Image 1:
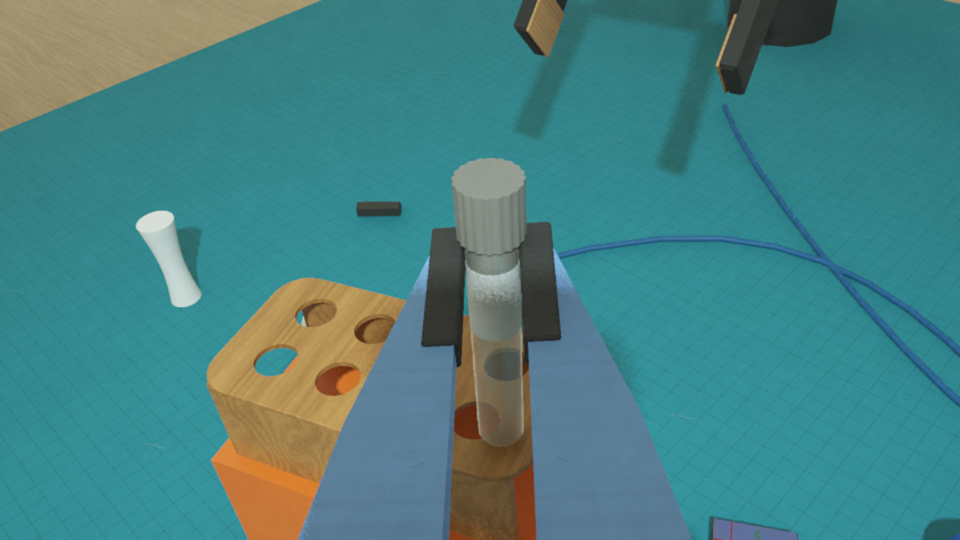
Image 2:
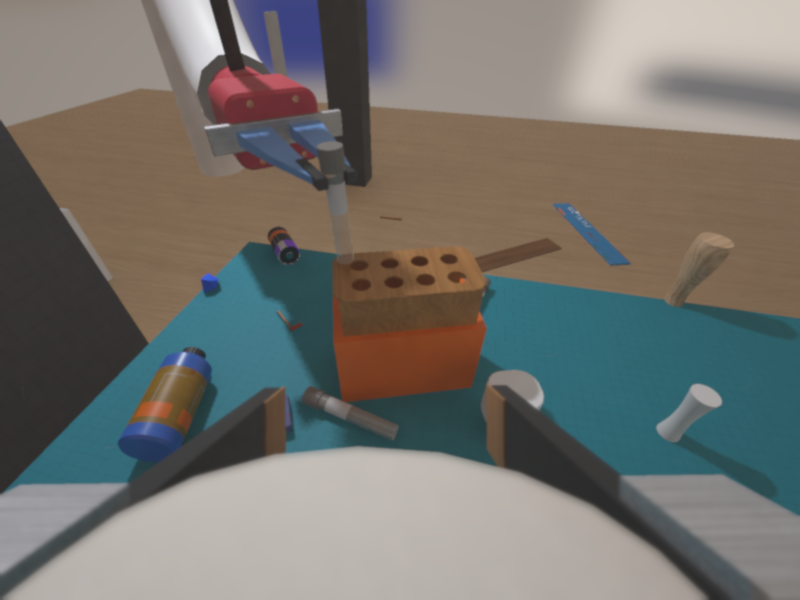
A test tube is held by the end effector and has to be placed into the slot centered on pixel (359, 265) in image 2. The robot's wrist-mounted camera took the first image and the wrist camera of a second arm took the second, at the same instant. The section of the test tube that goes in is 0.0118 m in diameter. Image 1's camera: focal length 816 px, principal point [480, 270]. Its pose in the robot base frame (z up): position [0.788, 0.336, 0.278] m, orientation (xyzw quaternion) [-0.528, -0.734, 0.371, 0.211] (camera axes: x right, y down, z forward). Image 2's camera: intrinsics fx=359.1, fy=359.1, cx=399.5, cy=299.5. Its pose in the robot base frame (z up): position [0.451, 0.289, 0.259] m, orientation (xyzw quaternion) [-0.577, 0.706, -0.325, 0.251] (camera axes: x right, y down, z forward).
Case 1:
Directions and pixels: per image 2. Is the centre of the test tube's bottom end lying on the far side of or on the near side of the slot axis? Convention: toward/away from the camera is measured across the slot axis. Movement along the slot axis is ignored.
Far side
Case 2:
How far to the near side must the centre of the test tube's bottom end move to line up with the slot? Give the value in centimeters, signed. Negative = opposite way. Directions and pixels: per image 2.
0.30
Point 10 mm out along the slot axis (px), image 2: [358, 253]
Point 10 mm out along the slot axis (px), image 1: [472, 394]
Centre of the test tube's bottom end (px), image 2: [345, 260]
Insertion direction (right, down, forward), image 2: [-0.02, 0.75, 0.66]
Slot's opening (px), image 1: [475, 419]
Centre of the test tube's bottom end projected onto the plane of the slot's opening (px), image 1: [501, 437]
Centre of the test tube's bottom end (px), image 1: [501, 430]
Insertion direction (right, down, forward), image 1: [0.08, 0.77, 0.64]
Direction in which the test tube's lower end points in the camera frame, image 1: [0.05, 0.76, 0.65]
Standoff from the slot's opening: 0.31 cm
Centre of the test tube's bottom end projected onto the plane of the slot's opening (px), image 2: [346, 263]
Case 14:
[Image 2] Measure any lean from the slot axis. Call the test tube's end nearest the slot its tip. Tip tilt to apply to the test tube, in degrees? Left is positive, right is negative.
+2°
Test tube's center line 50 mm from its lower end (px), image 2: [336, 193]
